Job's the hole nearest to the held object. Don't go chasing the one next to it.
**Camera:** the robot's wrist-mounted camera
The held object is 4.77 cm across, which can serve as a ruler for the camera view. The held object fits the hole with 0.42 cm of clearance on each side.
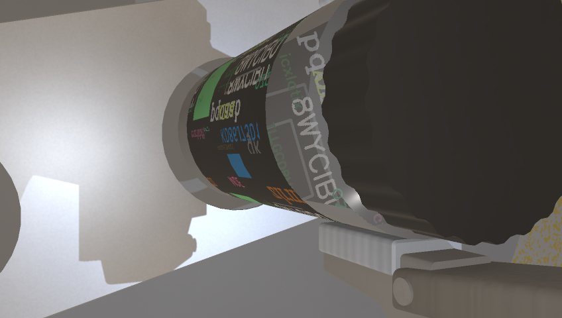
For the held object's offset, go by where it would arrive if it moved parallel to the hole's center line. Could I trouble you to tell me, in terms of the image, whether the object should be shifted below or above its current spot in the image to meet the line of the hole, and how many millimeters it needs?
Below, 0.8 mm
